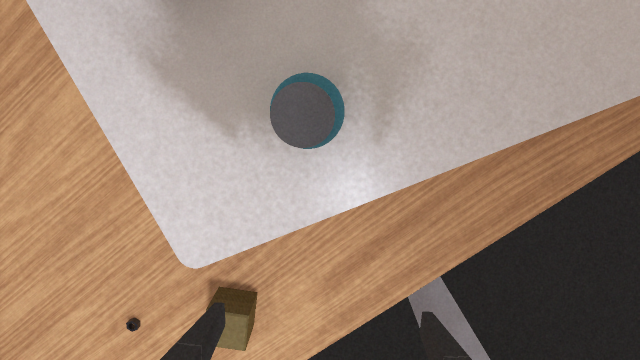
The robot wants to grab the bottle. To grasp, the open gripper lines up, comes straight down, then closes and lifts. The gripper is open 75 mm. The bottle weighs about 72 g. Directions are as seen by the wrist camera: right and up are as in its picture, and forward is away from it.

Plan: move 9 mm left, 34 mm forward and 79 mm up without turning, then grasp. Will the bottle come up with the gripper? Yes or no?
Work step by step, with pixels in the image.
Open fingertips: (227, 122) and (381, 127)
Their height above the table: 81 mm
Way in: clear.
The fingers overlap it by 17 mm from their tips.
Width at the pads: 27 mm
Once gripped, the pads press on it head-on.
Weight: about 72 g
Center of mass: (310, 109), 6 mm horizontally from the middle of where it's gripped
The pads can hold that.
Answer: Yes
